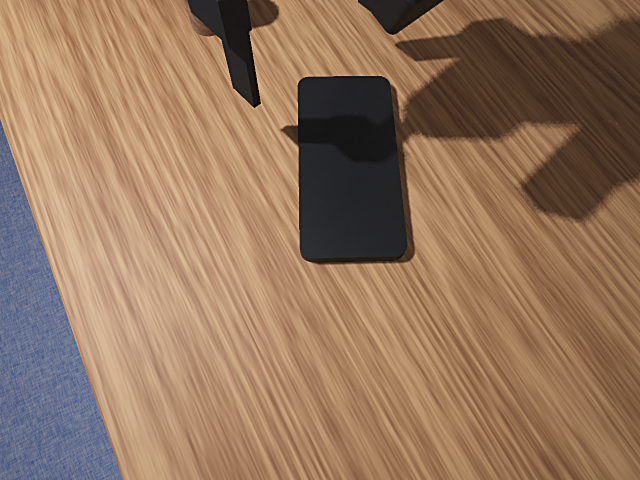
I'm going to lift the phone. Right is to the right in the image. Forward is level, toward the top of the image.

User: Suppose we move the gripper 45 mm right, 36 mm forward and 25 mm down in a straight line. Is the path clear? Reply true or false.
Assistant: true
